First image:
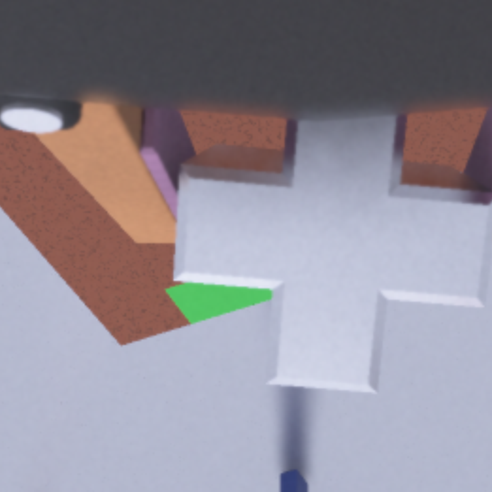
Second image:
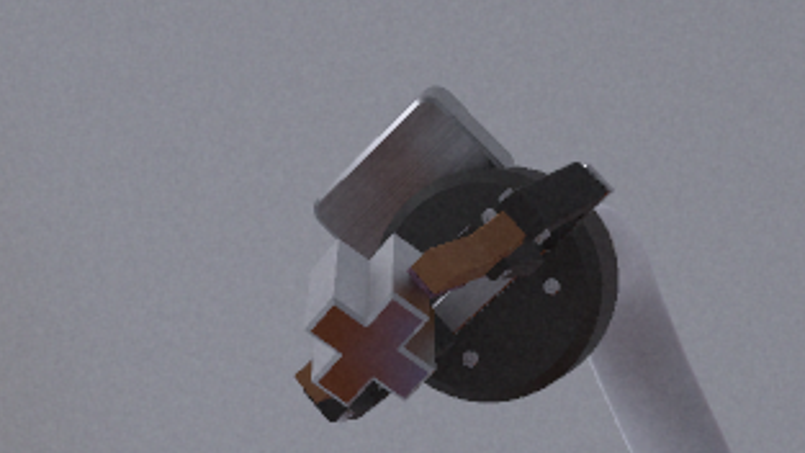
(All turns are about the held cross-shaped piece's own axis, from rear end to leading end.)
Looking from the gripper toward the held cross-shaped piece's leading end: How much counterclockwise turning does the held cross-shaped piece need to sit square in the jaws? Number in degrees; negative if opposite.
+5.3

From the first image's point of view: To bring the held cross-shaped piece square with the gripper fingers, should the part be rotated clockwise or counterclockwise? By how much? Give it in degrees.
5.3° counterclockwise
